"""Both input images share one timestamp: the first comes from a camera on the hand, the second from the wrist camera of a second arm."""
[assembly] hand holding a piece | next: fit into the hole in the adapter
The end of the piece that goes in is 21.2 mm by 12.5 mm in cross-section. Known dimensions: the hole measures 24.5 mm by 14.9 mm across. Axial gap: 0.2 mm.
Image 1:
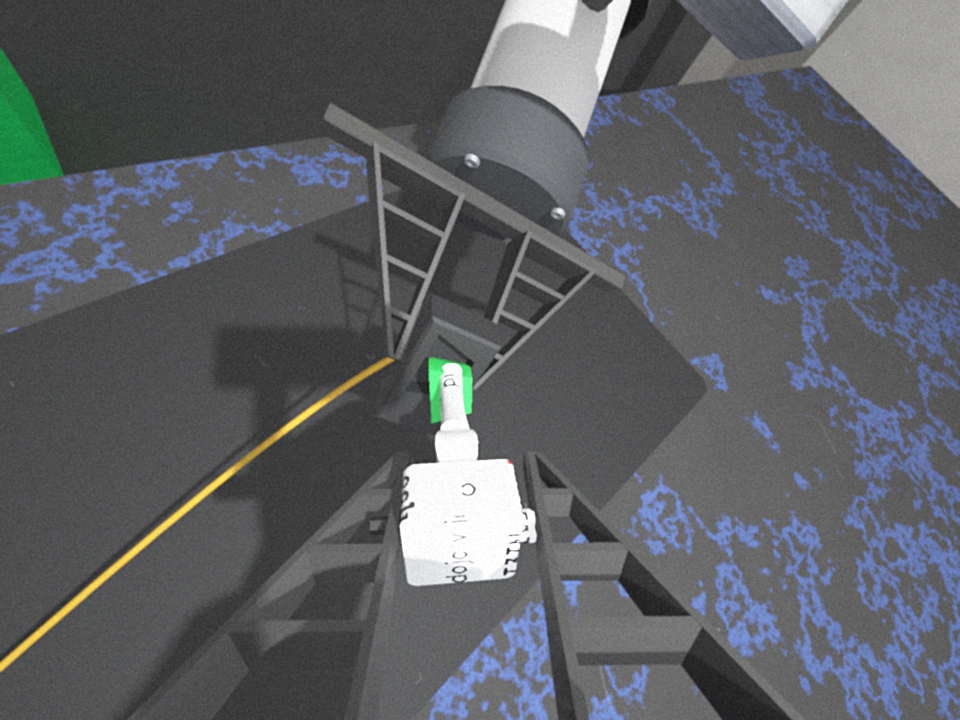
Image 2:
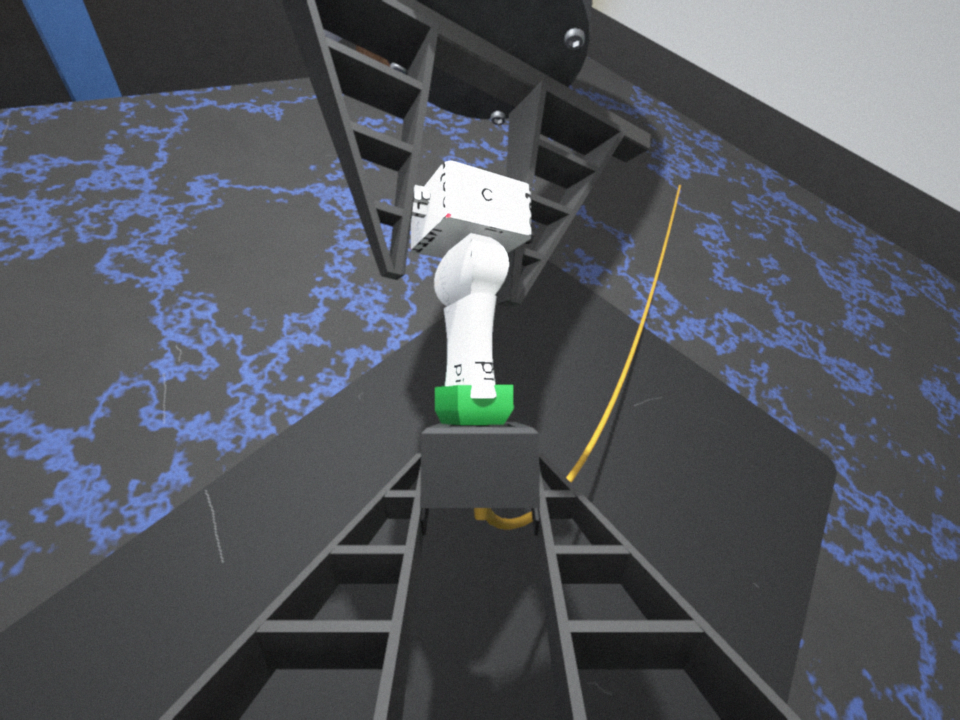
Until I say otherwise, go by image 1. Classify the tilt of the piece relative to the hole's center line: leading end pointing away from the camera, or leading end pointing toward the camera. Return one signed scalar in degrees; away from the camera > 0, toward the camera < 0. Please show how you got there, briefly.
Leading end at [449, 378]
50 mm back along its center line: [459, 512]
If it were straight, that would be at [459, 511]
The difference has a component of 1.0 px away from the camera
At about 2.7 px/mm, that's 1.0 / 2.7 = 0.4 mm
Its rear end leans asin(0.4 / 50) = 0° that way
Answer: 0
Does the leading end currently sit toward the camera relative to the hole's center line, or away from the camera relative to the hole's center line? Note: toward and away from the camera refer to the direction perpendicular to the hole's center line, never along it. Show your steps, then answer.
Image 1: leading end at [449, 378], hole at [442, 372]
Image 2: leading end at [468, 424], hole at [481, 425]
Let g be the gap along the axis, d the offset away from image 1's camera, and s the offset to the right in image 1
s ≈ 2.2 mm
In image 1 it looks 2.1 mm out along the axis: 0.59 g + 0.8 d - 0.01 s = 2.1
In image 2 it looks 0.3 mm out along the axis: 1.0 g + 0.03 d - 0.02 s = 0.3
Solving: g = 0.3 mm, d = 2.5 mm
Answer: Away
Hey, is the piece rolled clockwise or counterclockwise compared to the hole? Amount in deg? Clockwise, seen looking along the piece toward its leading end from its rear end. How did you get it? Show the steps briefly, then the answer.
Across its leading end, its midline runs from [434, 378] to [465, 377]
Matched to the hole, that would run from [435, 372] to [463, 383]
So it's rolled about 29° counterclockwise
Answer: Counterclockwise, 29°
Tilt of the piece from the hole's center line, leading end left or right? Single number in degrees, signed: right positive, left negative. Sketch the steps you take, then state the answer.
Leading end at [449, 378]
50 mm back along its center line: [459, 512]
If it were straight, that would be at [459, 511]
The difference has a component of 0.1 px left
At about 4.4 px/mm, that's 0.1 / 4.4 = 0.0 mm
Its rear end leans asin(0.0 / 50) = 0° that way
Answer: 0
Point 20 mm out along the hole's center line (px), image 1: [444, 414]
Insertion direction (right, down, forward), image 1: [-0.10, -0.57, 0.81]
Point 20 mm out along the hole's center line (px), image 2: [481, 344]
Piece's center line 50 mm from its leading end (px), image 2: [468, 230]
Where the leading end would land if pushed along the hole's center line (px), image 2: [468, 425]
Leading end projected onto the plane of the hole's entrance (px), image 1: [449, 377]
